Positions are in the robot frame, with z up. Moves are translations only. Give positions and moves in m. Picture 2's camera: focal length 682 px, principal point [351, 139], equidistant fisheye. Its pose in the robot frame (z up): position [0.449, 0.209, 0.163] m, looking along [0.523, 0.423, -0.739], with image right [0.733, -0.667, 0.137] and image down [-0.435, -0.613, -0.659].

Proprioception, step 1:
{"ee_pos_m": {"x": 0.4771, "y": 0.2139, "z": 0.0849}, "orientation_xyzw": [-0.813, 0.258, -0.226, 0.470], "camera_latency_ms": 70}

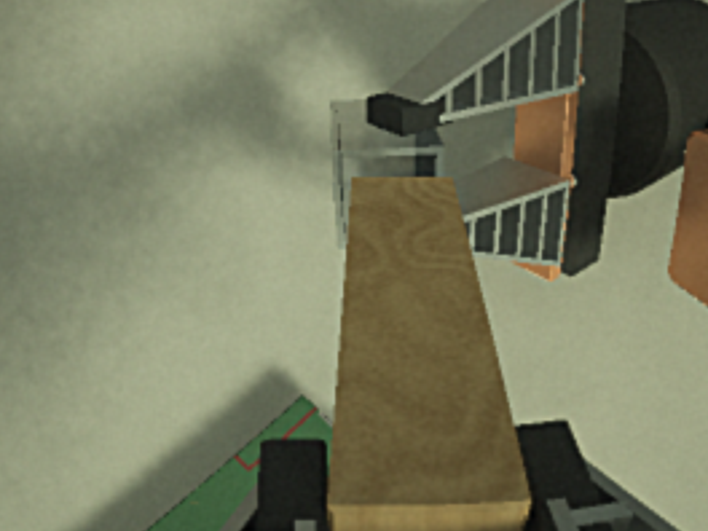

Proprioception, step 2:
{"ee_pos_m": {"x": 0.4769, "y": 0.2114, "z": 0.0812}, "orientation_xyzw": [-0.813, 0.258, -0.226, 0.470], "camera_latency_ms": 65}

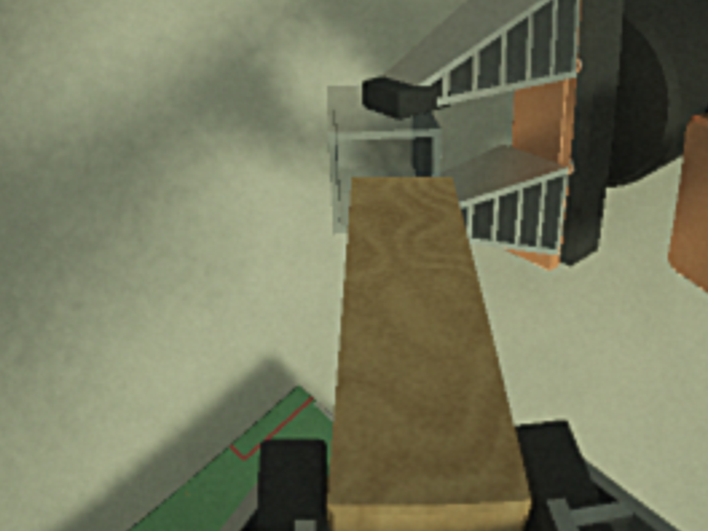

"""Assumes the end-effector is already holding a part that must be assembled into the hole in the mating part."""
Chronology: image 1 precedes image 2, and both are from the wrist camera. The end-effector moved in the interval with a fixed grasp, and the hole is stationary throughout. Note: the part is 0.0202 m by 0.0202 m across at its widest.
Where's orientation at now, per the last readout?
[-0.813, 0.258, -0.226, 0.470]
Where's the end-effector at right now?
{"x": 0.4769, "y": 0.2114, "z": 0.0812}
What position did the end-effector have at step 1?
{"x": 0.4771, "y": 0.2139, "z": 0.0849}
